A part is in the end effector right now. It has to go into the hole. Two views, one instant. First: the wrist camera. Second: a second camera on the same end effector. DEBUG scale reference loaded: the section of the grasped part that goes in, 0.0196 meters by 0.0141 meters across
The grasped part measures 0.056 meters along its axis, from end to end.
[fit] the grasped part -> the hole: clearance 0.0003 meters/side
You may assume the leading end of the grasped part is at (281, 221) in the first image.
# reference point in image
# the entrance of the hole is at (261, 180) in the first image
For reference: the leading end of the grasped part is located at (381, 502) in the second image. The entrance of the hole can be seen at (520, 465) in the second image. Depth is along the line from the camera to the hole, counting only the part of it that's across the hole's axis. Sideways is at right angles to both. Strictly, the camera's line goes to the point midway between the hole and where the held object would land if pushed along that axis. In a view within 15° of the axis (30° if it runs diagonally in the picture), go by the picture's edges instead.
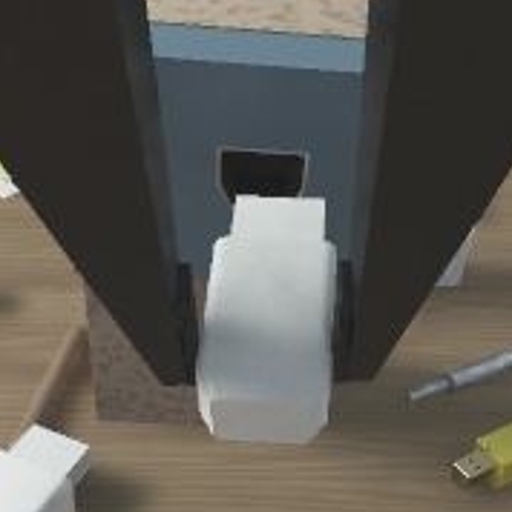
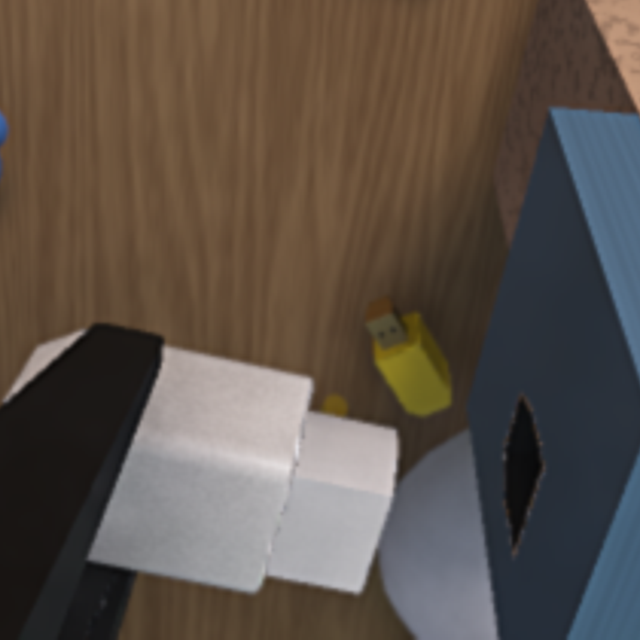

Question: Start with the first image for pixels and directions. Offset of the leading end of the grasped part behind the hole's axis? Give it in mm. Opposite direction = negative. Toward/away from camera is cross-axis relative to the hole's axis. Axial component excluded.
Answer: -2.5
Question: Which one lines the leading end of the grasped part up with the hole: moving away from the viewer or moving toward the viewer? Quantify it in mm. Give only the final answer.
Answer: Away, 2.5 mm
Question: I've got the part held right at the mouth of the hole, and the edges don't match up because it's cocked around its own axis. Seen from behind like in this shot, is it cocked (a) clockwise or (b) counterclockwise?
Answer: b
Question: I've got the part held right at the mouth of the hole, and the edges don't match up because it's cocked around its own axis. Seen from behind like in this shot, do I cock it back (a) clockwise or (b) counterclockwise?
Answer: a
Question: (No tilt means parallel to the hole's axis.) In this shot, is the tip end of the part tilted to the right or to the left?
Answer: It's tilted to the right.
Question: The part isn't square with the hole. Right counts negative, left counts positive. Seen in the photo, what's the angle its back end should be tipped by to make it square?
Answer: -5°
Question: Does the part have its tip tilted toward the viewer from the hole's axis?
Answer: Yes
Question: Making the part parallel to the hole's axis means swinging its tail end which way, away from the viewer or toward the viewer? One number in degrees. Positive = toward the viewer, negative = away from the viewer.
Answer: +9
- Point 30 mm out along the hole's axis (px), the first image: (262, 252)
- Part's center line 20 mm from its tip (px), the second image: (253, 475)
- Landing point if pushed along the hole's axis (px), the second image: (517, 501)
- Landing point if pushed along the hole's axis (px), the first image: (279, 170)
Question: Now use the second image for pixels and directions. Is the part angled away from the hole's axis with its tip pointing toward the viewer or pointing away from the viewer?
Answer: Toward
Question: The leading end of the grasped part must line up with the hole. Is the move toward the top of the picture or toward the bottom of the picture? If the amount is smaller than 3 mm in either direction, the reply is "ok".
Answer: Up
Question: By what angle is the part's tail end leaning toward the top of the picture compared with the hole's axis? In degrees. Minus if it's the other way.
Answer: +10
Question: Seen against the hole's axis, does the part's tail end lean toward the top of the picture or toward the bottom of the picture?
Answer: Up
